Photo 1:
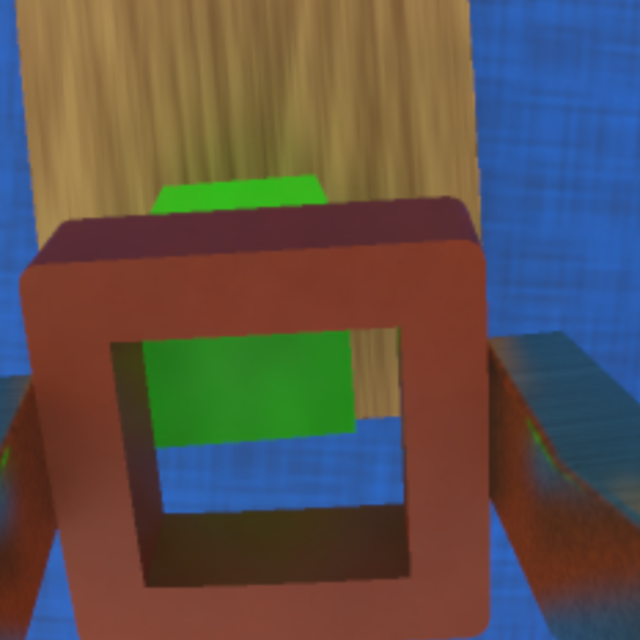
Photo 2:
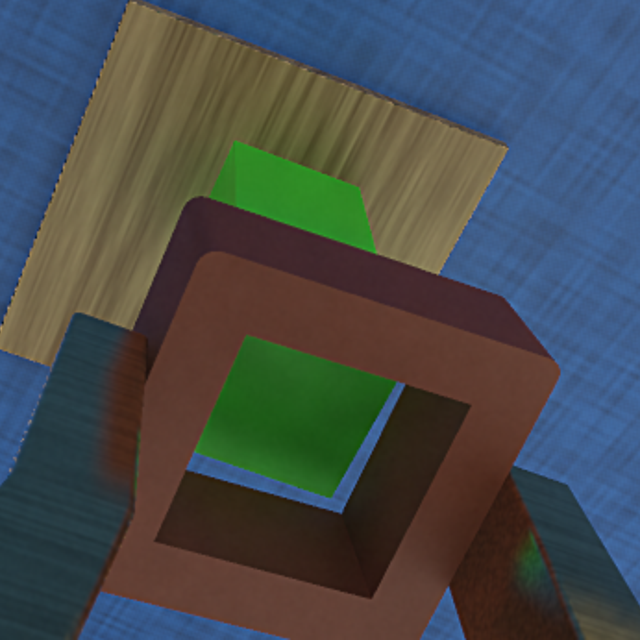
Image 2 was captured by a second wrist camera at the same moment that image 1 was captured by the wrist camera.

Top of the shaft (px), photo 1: (246, 342)
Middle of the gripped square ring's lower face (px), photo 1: (273, 399)
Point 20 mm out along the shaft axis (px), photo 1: (246, 407)
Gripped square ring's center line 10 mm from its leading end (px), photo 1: (267, 449)
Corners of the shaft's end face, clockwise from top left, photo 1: (132, 247), (343, 230), (356, 432), (153, 448)
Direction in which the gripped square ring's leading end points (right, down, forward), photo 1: [0.03, -0.29, 0.96]
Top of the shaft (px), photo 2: (286, 405)
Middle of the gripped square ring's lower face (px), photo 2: (286, 397)
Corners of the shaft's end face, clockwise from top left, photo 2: (238, 305), (406, 365), (330, 499), (171, 444)
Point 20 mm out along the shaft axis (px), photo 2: (298, 539)
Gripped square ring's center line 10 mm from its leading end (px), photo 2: (305, 454)
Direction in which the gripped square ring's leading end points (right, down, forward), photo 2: [-0.10, -0.30, 0.95]
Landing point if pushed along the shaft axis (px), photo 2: (284, 369)
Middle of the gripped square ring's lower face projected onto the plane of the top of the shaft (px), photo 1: (272, 384)
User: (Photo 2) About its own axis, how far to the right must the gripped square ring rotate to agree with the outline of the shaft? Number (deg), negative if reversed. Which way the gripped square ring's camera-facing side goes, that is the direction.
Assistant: 0
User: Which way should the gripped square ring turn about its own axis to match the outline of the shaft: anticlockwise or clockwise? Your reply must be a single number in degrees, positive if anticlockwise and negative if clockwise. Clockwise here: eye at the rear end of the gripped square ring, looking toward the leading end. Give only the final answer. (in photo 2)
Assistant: 0
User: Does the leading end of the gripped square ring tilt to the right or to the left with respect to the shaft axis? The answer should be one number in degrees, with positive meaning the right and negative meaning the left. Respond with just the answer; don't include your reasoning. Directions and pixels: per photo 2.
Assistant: -8
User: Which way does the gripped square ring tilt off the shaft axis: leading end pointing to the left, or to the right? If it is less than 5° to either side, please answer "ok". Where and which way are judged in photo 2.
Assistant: Left
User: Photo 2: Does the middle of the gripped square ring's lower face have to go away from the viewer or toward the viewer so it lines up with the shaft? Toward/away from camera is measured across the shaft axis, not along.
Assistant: Away
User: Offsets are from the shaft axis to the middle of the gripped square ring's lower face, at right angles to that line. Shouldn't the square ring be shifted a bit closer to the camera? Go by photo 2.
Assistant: No
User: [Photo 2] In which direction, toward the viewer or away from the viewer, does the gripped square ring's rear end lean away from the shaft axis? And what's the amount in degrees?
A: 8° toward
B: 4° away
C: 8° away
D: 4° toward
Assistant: D
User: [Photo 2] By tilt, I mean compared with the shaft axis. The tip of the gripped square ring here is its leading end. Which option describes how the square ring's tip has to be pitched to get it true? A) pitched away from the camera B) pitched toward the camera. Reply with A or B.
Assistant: B
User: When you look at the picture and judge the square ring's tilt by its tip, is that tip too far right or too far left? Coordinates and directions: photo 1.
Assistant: The tip is too far right.
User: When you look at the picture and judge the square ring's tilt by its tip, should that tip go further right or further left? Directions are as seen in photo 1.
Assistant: The tip should go further left.
